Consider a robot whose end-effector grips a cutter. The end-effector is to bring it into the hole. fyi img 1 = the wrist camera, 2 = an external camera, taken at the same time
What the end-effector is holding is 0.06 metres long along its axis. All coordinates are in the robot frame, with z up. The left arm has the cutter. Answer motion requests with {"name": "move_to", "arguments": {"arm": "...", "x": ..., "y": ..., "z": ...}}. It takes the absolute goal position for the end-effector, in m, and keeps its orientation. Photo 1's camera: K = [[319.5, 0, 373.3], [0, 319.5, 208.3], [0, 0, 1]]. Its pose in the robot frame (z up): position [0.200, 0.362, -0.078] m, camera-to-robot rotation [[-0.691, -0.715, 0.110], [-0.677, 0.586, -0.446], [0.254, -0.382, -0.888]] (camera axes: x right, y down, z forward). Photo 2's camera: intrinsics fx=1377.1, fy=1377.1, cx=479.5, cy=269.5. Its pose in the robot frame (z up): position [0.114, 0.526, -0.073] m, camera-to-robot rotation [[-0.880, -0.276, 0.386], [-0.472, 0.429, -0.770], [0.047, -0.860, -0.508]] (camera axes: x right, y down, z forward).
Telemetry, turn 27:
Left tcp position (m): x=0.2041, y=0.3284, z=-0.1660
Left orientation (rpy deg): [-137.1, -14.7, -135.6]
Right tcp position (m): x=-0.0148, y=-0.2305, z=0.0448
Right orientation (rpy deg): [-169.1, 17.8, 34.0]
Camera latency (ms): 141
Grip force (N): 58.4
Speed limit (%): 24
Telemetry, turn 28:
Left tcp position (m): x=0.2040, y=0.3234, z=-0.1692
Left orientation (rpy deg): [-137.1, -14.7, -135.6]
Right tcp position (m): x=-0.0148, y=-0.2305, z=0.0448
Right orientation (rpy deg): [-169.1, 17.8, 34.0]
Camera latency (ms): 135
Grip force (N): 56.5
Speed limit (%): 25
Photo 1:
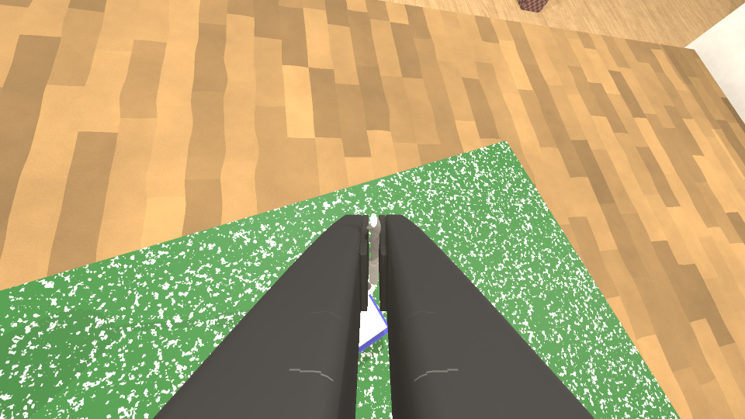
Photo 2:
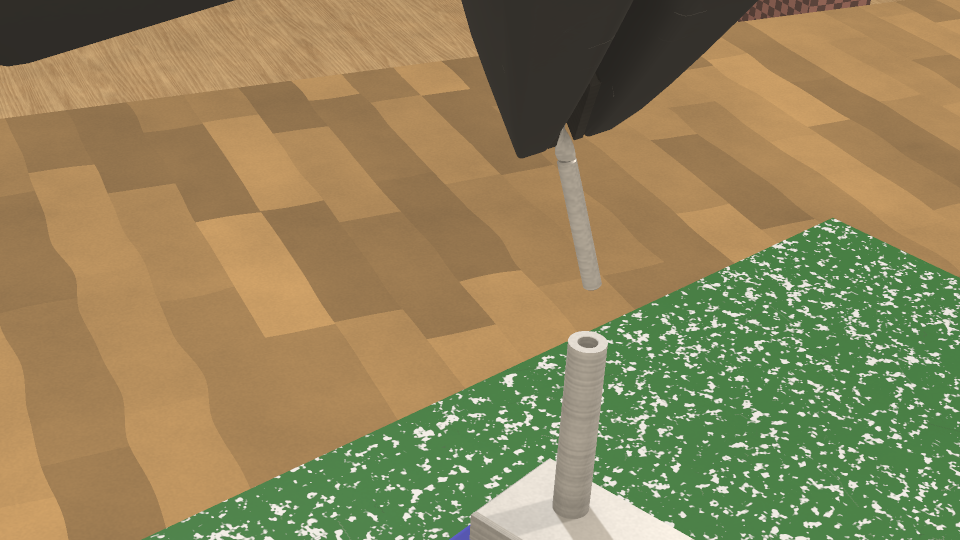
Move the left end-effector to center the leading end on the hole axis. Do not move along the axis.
{"name": "move_to", "arguments": {"arm": "left", "x": 0.2038, "y": 0.3234, "z": -0.1692}}
